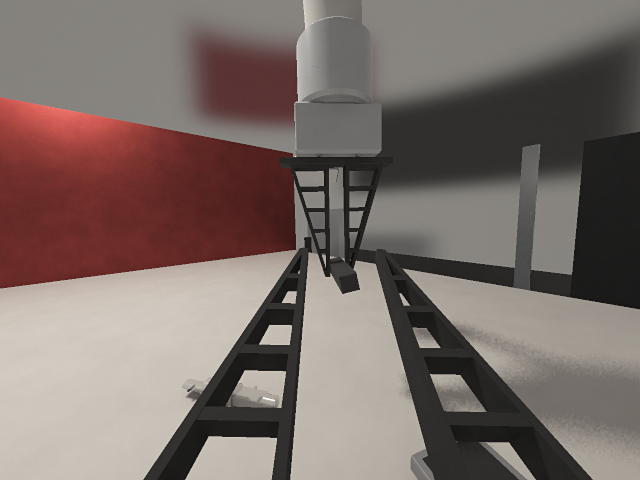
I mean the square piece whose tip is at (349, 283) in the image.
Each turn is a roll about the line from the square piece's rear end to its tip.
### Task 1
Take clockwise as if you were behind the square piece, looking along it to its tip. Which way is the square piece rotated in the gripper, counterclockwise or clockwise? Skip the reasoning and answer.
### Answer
Clockwise
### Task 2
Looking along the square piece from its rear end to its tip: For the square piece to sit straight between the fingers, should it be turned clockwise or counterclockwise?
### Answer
Counterclockwise
